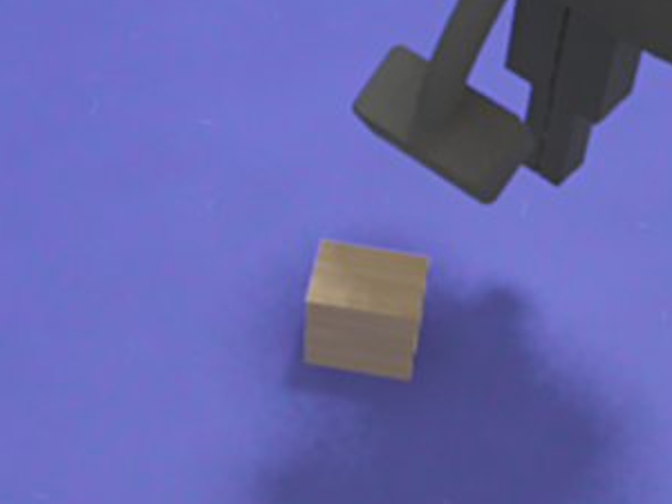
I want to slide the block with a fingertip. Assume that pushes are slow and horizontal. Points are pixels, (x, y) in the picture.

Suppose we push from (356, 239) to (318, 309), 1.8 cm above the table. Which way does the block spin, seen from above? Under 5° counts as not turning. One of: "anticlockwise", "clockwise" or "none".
anticlockwise

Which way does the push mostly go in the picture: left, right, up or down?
down
